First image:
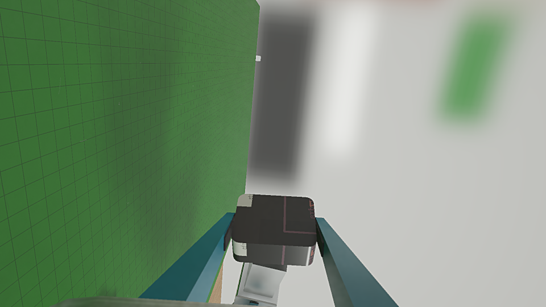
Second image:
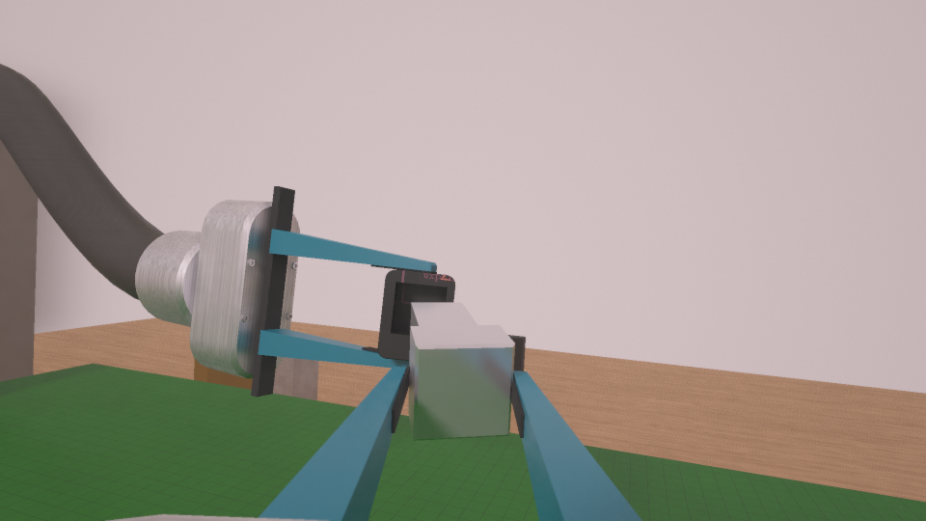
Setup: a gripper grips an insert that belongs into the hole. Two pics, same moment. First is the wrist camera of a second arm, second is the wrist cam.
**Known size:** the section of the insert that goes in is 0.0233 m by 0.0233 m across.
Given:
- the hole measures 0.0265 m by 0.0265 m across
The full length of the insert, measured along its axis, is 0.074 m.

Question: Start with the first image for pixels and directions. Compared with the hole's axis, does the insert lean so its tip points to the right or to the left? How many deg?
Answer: 10 degrees right
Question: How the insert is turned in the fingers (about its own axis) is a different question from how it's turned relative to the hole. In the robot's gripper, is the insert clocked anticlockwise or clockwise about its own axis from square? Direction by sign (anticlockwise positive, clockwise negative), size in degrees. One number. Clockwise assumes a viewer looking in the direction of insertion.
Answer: 0
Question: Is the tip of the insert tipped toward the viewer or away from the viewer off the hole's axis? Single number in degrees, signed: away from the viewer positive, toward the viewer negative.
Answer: -9
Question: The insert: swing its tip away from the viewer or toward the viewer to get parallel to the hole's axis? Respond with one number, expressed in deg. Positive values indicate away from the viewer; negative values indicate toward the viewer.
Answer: 9
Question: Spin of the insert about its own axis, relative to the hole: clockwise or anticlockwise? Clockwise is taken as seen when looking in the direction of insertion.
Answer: Anticlockwise
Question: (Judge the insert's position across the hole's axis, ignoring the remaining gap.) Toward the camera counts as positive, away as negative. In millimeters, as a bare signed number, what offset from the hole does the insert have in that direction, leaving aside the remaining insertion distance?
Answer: -9.2
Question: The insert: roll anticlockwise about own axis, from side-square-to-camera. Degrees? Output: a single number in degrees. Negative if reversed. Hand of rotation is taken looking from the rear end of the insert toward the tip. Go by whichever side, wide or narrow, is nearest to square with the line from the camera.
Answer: -12
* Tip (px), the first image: (272, 251)
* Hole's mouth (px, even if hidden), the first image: (279, 237)
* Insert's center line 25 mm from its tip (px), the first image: (265, 266)
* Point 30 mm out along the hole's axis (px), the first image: (277, 265)
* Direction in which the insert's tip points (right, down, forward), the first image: [0.18, -0.67, -0.72]
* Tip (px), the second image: (435, 326)
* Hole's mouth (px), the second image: (418, 310)
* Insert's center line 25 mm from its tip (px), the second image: (443, 344)
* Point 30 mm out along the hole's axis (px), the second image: (416, 315)
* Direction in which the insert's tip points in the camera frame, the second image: [-0.17, -0.18, 0.97]
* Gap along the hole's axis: 28.3 mm
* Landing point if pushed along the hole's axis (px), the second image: (435, 320)
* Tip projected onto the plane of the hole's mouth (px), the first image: (273, 224)
